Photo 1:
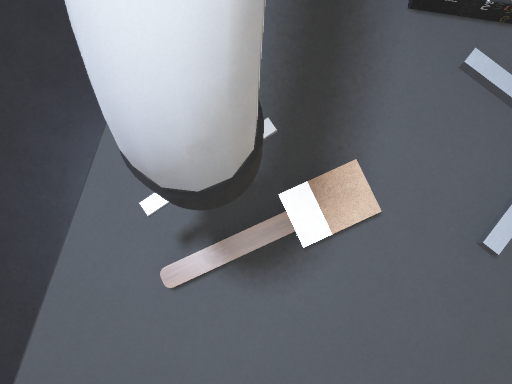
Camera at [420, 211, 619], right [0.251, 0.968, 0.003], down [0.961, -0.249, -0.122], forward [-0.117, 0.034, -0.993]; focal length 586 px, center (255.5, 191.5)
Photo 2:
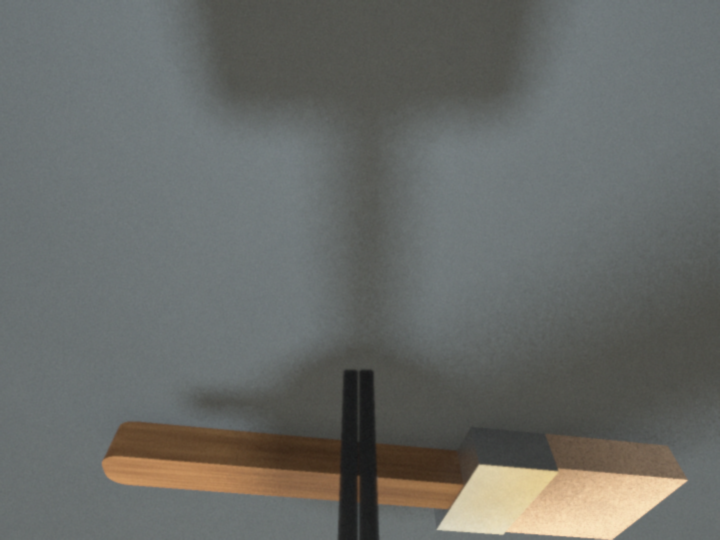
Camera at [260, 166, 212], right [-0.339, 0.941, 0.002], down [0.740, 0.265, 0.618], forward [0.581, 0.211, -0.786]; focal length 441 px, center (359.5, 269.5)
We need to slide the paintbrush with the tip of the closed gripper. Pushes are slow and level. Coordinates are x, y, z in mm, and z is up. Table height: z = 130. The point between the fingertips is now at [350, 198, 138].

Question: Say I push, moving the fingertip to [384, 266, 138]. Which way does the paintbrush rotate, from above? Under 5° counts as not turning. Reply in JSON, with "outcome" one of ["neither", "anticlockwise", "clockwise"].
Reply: {"outcome": "clockwise"}

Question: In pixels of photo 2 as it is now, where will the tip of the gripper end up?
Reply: [512, 482]

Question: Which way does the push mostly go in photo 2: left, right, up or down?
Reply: right

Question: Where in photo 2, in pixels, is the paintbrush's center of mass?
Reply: [447, 480]

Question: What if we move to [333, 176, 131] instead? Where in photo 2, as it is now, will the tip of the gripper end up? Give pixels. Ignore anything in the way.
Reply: [296, 296]

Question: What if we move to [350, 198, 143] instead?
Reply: [358, 395]
